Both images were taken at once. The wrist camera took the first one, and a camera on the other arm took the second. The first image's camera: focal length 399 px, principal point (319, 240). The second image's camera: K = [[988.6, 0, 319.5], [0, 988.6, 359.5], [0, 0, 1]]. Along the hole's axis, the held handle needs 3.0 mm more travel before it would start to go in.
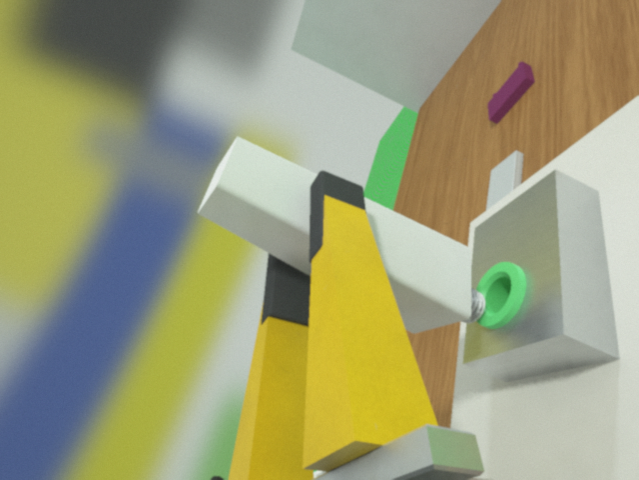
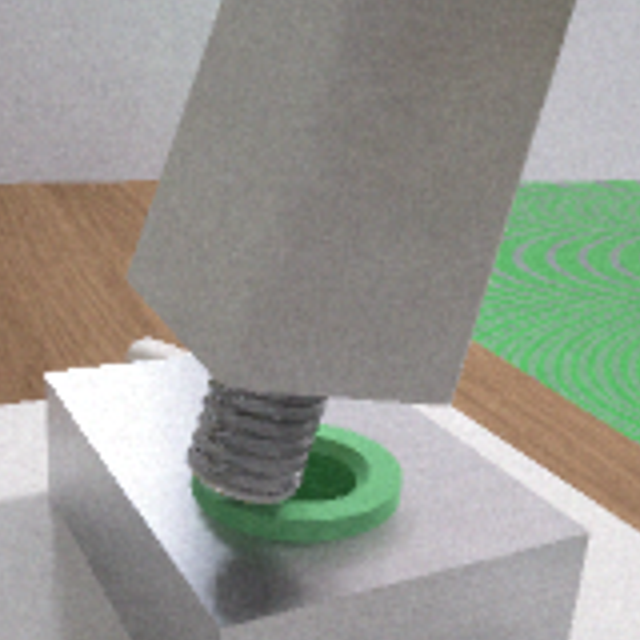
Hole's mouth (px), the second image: (297, 465)
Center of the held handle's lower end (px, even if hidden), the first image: (471, 307)
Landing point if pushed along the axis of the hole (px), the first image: (477, 309)
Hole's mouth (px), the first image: (494, 293)
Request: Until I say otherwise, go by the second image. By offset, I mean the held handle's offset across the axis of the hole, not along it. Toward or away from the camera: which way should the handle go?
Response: Away from the camera
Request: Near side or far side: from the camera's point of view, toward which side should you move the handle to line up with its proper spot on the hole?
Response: Far side
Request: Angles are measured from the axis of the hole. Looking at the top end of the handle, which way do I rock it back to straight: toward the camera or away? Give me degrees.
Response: Toward the camera, 2°
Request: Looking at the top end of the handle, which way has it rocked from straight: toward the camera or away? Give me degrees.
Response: Away from the camera, 2°
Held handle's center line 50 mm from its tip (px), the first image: (387, 263)
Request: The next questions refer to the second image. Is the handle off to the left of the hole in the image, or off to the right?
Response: It's off to the left.
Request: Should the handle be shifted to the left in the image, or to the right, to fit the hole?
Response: It should be shifted to the right.
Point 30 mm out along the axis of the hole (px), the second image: (311, 264)
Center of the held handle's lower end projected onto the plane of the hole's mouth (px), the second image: (240, 493)
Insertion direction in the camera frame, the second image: [-0.07, 0.93, 0.36]
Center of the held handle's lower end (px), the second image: (241, 474)
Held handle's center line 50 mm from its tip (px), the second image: (361, 107)
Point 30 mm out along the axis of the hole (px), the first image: (434, 266)
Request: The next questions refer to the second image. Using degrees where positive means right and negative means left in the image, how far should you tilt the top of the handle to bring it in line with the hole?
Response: -14°
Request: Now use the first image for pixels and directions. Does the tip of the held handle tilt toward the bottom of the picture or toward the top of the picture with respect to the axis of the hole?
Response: Down
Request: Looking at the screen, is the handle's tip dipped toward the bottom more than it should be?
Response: Yes
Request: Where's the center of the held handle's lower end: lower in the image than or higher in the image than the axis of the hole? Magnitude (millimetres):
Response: Lower, 9.8 mm
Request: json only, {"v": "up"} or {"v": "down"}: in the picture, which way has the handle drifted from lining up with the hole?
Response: {"v": "down"}
